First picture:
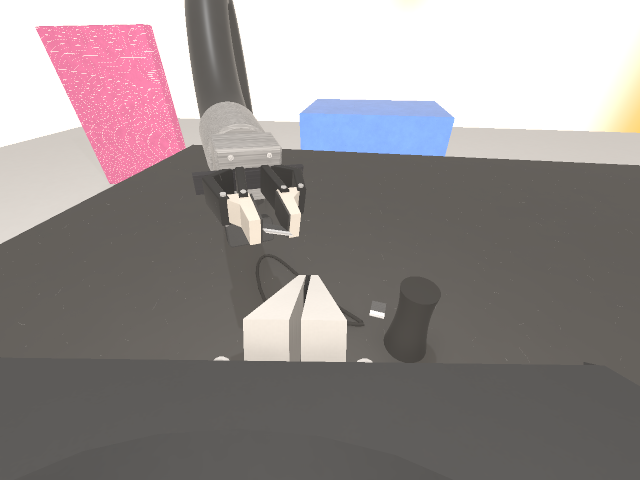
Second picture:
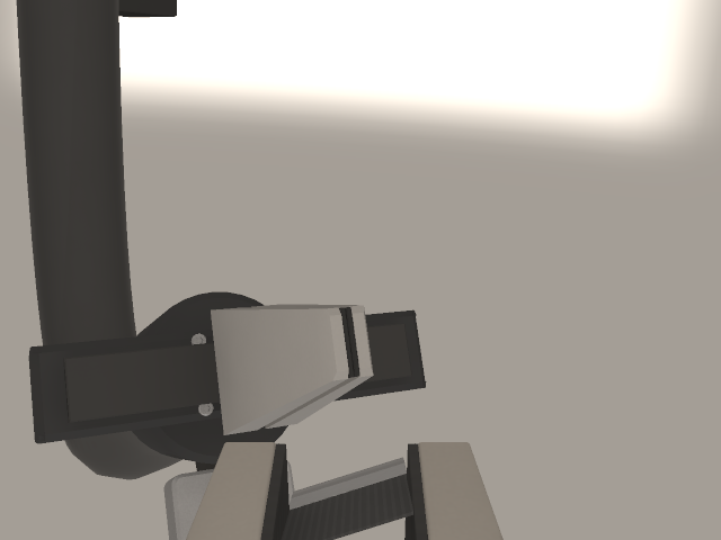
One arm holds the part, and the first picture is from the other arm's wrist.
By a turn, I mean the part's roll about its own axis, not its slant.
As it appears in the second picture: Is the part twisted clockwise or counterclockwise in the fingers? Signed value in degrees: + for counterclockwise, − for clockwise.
18
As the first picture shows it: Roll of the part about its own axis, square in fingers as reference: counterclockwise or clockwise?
clockwise
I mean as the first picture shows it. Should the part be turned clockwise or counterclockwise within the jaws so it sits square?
counterclockwise
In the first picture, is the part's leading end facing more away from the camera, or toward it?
toward
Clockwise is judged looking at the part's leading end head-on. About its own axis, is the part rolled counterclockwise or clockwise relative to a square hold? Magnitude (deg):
18 degrees clockwise
